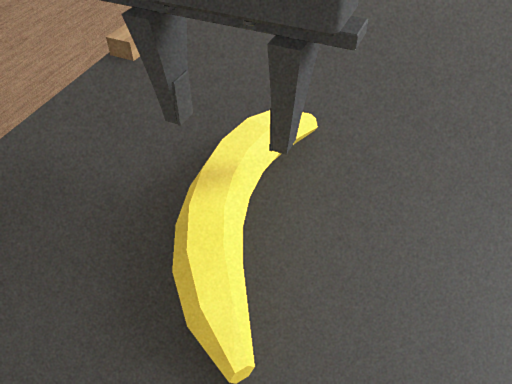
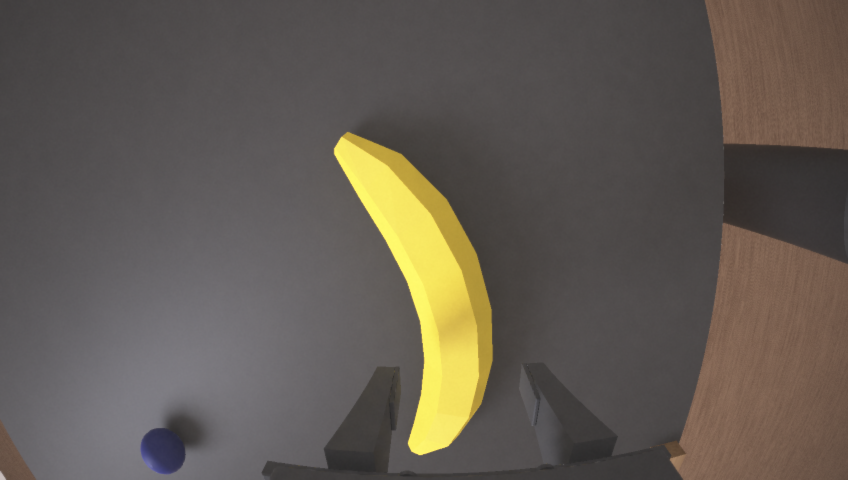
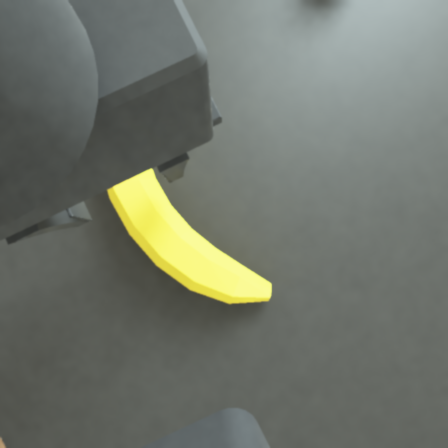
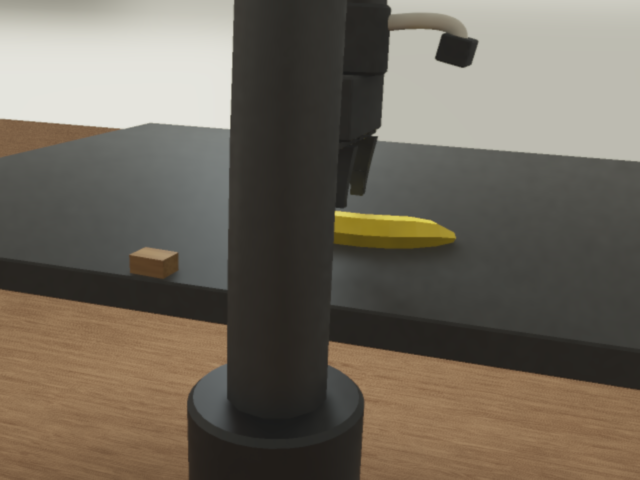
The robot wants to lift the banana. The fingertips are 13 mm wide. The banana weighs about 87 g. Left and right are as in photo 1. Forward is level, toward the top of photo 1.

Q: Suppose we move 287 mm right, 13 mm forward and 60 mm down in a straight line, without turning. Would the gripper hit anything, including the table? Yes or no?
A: Yes
